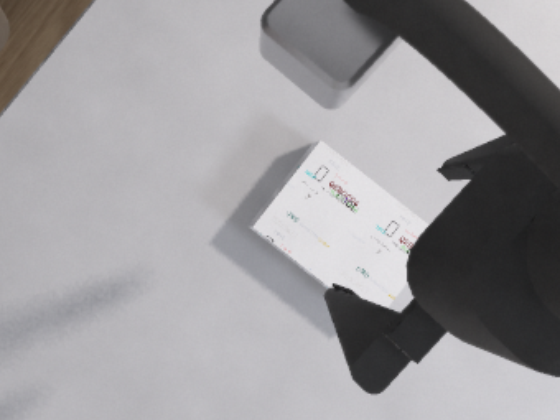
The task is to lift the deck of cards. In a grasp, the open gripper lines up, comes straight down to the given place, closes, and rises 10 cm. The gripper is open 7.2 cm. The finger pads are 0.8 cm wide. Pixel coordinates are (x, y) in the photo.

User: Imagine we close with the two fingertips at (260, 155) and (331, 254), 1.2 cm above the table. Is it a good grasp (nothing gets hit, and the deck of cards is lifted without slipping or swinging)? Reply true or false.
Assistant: false
